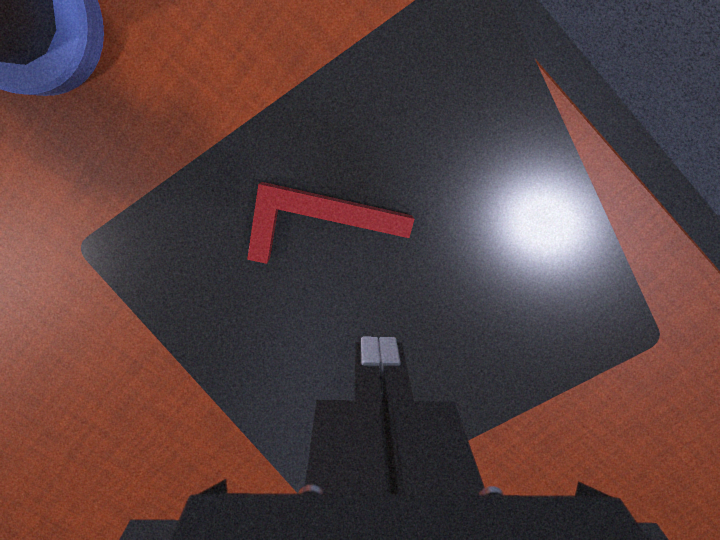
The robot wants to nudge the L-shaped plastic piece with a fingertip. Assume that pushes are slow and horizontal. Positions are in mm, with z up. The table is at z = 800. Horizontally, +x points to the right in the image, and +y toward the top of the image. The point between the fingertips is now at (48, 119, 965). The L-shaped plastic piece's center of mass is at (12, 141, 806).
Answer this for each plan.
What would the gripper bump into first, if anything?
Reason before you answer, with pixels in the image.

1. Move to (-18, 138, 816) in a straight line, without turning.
Path of the gripper's tip: (377, 366) to (270, 224)
Height above the table: 165 mm to 16 mm
Nothing is in the way.
Answer: Nothing
